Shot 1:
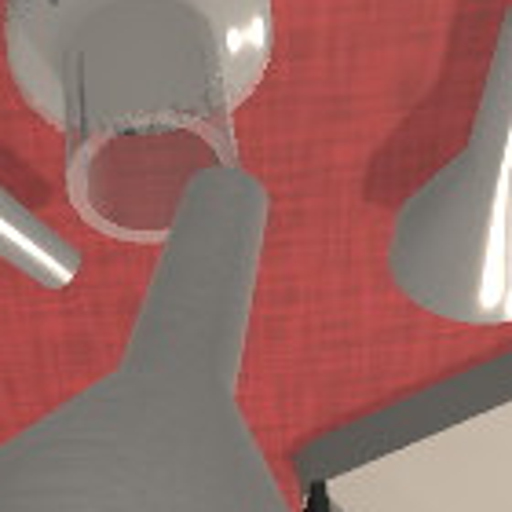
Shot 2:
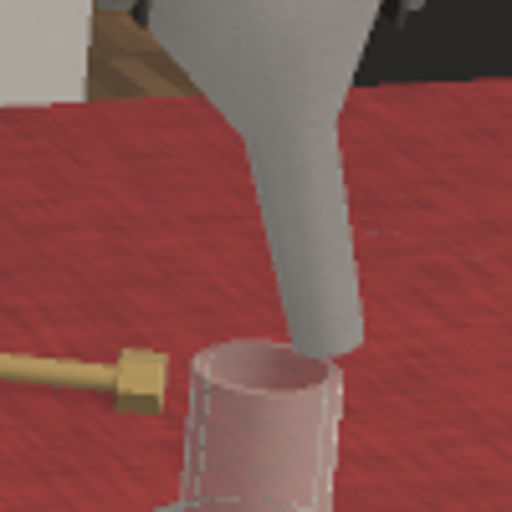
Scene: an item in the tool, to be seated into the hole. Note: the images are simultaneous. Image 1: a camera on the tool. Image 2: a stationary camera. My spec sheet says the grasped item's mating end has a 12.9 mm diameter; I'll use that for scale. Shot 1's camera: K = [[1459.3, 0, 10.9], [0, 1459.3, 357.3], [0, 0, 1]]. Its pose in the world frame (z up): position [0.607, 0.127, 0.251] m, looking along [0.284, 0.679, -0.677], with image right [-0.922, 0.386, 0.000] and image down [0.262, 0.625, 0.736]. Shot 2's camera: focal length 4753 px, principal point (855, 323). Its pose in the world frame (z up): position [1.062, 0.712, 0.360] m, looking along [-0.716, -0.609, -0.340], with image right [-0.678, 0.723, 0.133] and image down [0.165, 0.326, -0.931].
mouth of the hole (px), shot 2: (268, 368)
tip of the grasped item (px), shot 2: (328, 341)
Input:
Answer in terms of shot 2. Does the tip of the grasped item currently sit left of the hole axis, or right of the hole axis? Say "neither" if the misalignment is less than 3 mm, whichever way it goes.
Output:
right
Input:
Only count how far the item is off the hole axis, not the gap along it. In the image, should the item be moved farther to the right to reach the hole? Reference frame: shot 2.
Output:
No
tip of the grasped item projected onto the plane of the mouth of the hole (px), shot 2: (326, 366)
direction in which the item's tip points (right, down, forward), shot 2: [0.12, 0.89, 0.43]
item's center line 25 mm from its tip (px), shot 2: (299, 182)
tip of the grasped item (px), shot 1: (225, 199)
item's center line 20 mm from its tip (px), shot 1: (195, 311)
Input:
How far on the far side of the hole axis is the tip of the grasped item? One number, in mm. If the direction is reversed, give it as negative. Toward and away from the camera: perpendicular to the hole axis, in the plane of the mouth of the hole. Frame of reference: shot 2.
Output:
+3
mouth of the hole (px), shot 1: (153, 179)
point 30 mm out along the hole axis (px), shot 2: (288, 169)
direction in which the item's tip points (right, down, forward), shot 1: [0.27, -0.70, 0.66]
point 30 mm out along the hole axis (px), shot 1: (170, 358)
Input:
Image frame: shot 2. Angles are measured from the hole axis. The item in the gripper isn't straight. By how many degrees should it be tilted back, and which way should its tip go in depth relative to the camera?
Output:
5°, tip toward the camera
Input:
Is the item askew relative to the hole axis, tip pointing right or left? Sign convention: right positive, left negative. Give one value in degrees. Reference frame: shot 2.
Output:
+15
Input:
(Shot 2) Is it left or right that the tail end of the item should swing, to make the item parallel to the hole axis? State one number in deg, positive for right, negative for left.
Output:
+15
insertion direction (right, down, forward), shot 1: [0.00, -0.74, 0.68]
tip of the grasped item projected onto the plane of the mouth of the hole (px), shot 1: (222, 179)
